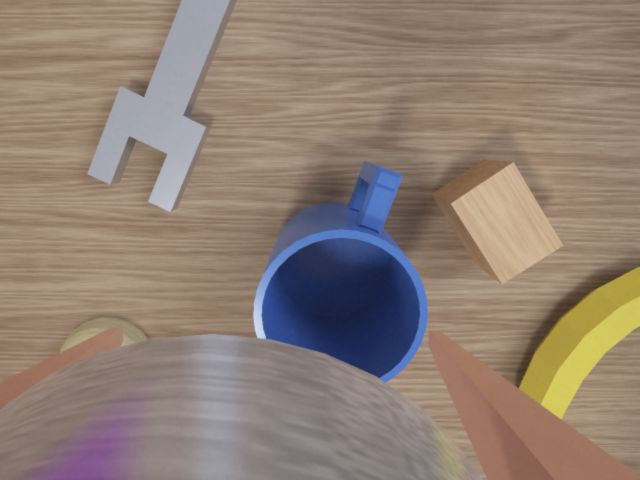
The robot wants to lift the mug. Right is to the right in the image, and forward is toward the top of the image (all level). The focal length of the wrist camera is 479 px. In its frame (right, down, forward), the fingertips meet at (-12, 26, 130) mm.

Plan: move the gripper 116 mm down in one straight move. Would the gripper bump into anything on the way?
Yes

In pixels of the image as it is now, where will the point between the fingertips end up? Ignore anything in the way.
(294, 245)

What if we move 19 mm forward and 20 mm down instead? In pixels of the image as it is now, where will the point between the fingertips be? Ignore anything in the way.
(280, 250)

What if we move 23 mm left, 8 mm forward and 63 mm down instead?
(230, 253)

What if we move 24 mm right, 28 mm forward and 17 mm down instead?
(360, 224)

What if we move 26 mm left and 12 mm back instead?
(183, 377)

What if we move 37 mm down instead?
(284, 293)

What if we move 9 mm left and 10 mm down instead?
(247, 322)
